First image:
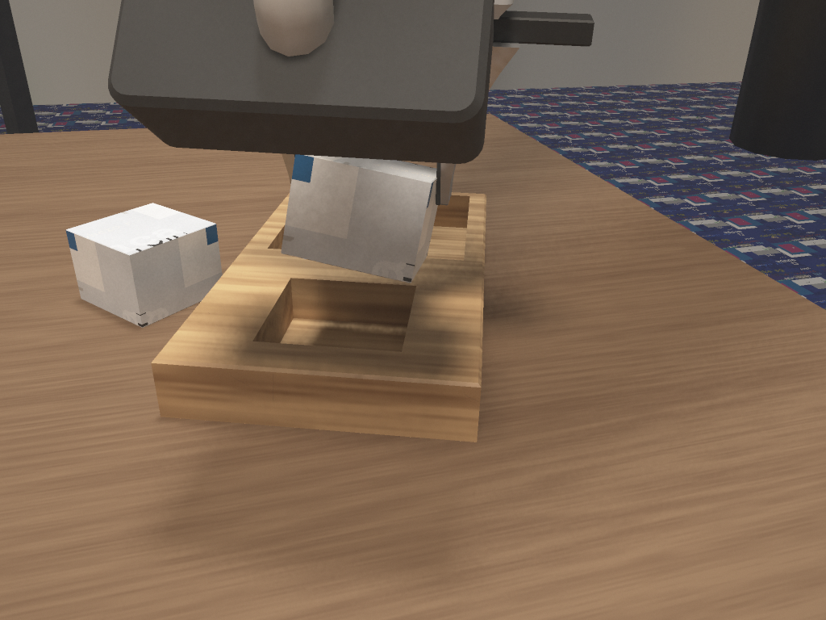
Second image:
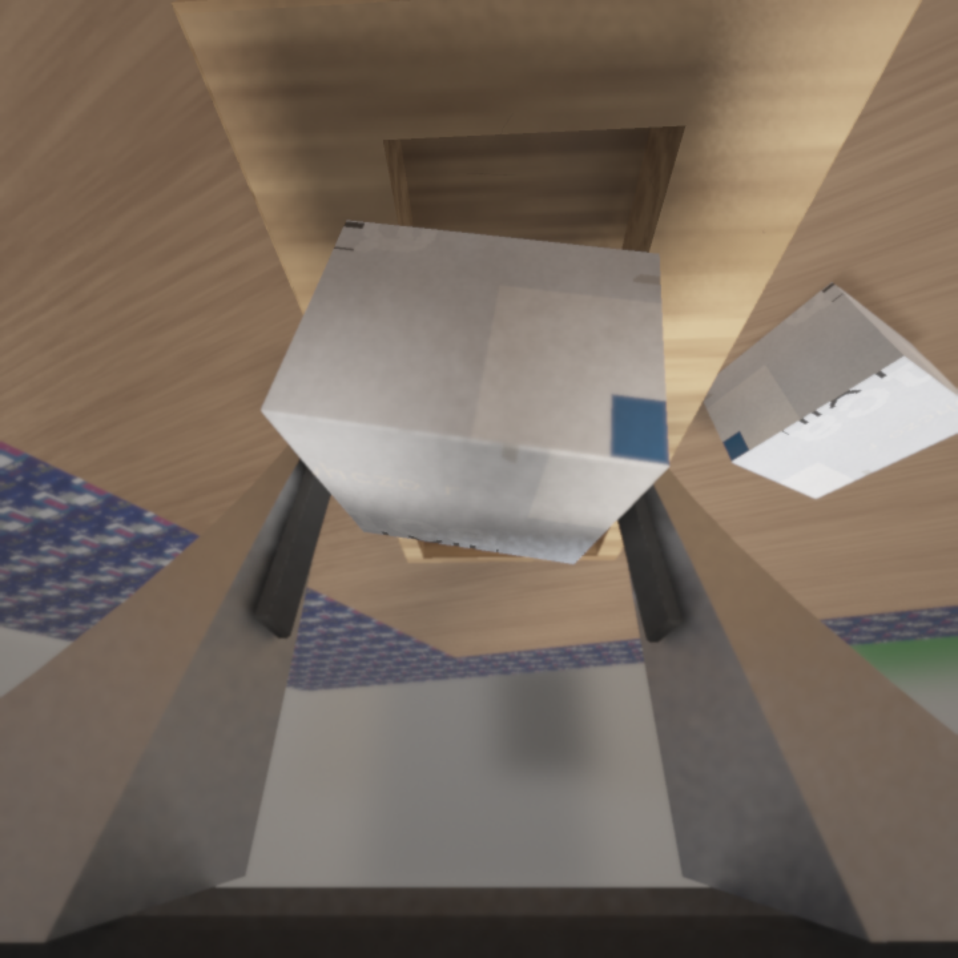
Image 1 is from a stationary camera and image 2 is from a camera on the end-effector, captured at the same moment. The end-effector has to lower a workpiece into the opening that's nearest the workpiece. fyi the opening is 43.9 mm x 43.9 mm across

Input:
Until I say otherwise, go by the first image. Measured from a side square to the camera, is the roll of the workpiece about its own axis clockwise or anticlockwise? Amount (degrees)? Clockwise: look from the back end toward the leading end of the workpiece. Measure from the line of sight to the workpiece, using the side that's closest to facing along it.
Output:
10° clockwise
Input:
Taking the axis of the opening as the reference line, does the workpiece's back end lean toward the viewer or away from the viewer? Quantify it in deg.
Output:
9° away
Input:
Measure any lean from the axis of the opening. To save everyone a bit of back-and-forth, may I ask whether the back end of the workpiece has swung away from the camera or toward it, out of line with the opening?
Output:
Away
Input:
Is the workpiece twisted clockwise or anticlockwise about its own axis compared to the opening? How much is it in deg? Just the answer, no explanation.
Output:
3° clockwise
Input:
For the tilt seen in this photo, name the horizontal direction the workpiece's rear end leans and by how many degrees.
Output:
Right, 11°
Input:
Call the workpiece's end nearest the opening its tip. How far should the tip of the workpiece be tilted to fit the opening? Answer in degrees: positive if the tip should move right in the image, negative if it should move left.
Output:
+11°
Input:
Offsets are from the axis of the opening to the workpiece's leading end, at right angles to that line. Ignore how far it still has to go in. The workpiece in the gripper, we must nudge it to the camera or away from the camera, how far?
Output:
Away from the camera, 1 mm.
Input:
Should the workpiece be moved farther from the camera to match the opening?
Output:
Yes
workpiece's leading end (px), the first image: (359, 255)
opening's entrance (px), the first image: (341, 311)
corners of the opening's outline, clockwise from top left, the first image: (290, 277), (416, 285), (401, 351), (252, 341)
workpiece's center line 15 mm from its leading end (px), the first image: (368, 206)
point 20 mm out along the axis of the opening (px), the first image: (339, 253)
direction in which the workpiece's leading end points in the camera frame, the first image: [-0.20, 0.93, 0.30]
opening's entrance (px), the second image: (524, 281)
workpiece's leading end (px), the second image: (493, 347)
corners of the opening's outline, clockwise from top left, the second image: (382, 140), (685, 125), (614, 370), (425, 376)
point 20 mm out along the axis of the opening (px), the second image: (532, 346)
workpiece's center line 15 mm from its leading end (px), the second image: (479, 425)
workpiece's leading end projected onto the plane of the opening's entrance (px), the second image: (491, 283)
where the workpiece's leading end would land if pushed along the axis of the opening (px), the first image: (360, 312)
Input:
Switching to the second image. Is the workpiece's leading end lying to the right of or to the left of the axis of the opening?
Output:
left
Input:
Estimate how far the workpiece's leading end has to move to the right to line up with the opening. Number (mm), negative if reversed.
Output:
6
